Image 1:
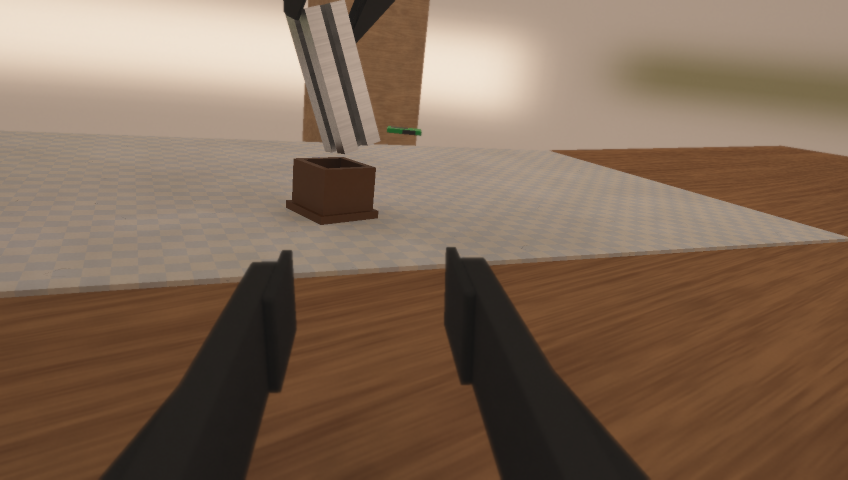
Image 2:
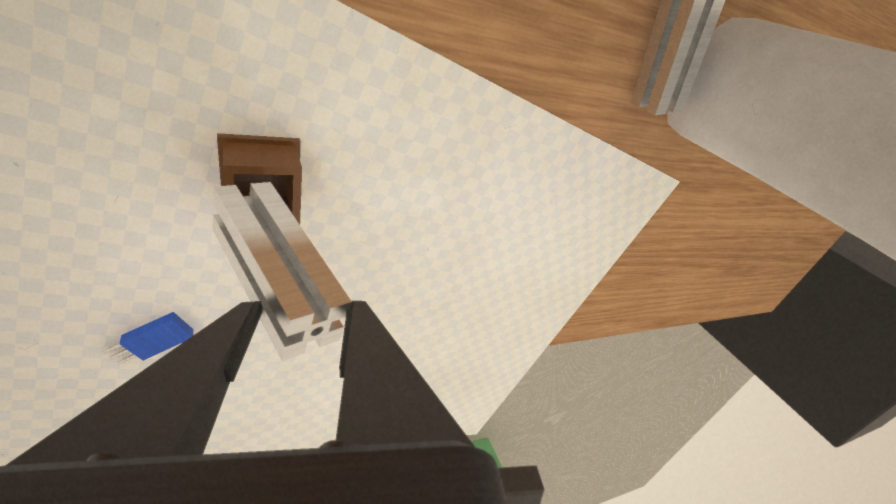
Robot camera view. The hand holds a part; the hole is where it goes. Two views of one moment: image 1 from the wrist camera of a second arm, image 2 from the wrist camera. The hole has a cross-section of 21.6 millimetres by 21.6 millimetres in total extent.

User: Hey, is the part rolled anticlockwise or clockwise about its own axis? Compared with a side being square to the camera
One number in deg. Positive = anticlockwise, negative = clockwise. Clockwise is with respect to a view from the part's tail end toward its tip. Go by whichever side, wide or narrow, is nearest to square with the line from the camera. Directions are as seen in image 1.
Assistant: 28

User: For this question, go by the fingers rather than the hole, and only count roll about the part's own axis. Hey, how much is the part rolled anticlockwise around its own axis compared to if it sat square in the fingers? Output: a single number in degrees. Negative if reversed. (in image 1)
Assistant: -17

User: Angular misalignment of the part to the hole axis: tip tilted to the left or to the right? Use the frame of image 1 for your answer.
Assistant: Right

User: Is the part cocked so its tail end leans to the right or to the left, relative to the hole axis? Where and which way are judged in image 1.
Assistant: Left

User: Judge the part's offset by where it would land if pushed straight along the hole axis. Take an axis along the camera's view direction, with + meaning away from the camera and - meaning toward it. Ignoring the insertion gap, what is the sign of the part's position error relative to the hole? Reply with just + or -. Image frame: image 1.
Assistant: +

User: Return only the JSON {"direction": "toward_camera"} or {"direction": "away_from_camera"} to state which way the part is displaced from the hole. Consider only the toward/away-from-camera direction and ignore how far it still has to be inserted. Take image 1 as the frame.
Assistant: {"direction": "away_from_camera"}

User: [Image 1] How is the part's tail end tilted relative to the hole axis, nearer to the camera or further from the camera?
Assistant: Nearer

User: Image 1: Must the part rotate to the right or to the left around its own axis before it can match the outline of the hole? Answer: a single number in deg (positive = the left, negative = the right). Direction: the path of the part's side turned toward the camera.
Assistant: -4

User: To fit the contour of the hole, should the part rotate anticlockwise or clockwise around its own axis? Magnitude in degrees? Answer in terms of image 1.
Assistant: Anticlockwise, 4 degrees

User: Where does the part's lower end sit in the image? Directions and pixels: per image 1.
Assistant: (352, 146)

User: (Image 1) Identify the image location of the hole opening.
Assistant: (334, 162)

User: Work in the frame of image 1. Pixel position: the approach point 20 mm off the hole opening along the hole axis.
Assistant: (337, 120)

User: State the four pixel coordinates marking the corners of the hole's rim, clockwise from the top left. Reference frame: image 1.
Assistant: (303, 159), (341, 158), (366, 166), (327, 168)

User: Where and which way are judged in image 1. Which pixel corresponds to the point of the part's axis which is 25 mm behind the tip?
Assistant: (338, 94)

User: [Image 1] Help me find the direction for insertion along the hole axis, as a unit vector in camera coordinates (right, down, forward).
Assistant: [-0.10, 0.95, 0.28]

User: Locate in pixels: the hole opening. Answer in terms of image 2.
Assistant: (264, 198)

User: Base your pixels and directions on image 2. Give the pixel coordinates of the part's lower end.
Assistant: (241, 205)

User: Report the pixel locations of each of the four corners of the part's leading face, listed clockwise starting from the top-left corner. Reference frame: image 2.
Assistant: (213, 186), (270, 182), (265, 222), (212, 229)

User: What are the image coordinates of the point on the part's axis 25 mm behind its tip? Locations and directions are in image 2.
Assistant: (267, 248)

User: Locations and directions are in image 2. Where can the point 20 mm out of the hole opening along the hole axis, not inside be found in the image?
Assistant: (268, 225)

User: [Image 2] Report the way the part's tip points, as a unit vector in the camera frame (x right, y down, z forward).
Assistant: [-0.59, -0.66, 0.47]

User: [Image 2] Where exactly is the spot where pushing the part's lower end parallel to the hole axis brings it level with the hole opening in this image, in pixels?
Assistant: (240, 195)

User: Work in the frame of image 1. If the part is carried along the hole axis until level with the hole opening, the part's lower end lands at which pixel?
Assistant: (351, 162)

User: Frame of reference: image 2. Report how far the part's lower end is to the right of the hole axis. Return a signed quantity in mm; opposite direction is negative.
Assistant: -8.5

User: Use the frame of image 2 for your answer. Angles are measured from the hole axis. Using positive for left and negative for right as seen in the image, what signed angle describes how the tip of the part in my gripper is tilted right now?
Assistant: 17°

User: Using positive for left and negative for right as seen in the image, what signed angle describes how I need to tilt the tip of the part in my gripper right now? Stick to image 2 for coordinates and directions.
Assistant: -17°
